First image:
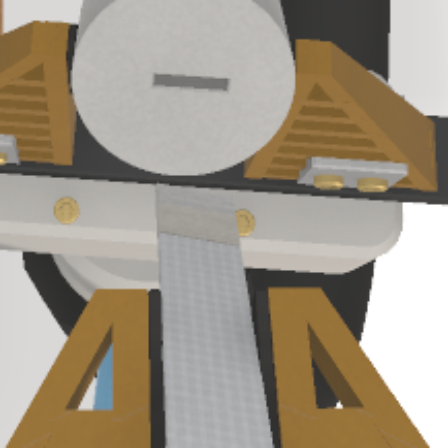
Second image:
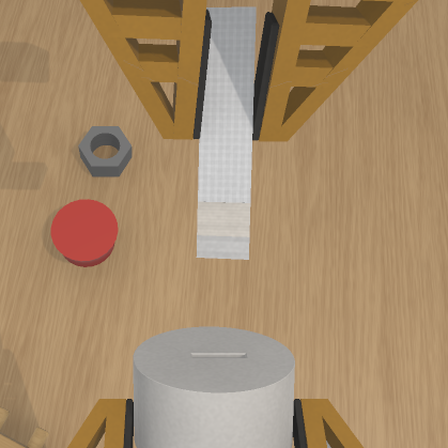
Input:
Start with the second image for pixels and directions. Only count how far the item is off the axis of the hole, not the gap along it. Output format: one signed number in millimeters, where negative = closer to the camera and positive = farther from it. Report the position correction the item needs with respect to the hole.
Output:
3.6
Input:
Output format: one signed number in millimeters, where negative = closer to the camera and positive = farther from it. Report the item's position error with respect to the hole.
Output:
-3.6
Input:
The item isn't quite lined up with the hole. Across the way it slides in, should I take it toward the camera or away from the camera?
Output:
away
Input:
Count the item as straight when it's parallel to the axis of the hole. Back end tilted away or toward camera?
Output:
away
